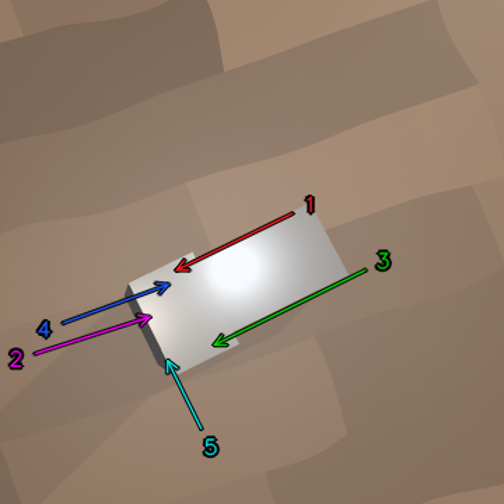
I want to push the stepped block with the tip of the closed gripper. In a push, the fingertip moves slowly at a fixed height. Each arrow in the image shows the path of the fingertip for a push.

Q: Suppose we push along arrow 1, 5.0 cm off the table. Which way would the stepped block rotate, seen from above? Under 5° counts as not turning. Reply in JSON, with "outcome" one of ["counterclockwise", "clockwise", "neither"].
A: {"outcome": "counterclockwise"}
